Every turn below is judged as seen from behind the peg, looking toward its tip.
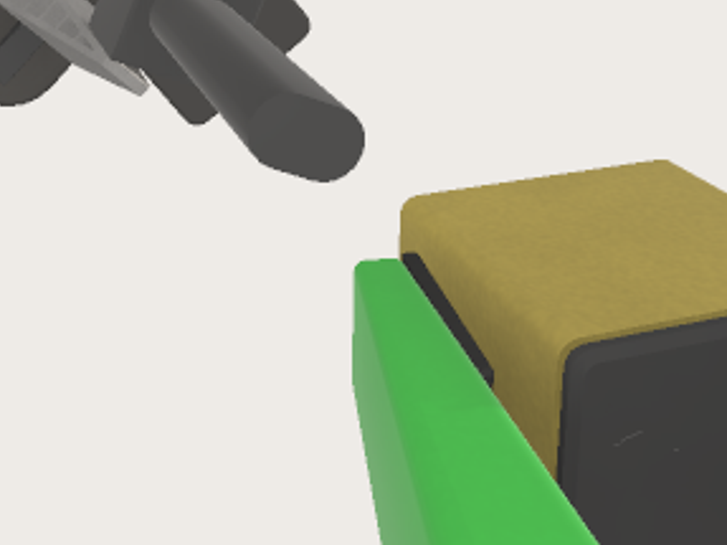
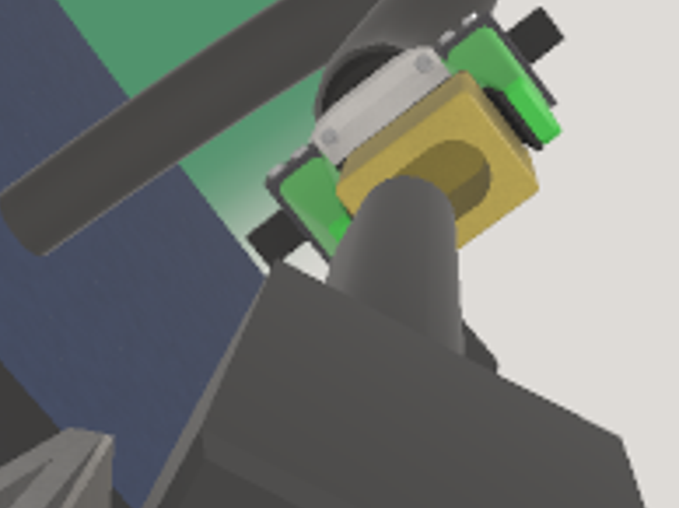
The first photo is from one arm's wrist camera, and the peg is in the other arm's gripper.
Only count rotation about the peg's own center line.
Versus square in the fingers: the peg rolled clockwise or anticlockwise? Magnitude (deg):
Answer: clockwise, 20.8 degrees
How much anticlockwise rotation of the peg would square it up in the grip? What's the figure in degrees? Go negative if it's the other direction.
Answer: +20.8
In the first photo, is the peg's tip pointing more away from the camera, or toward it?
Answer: toward
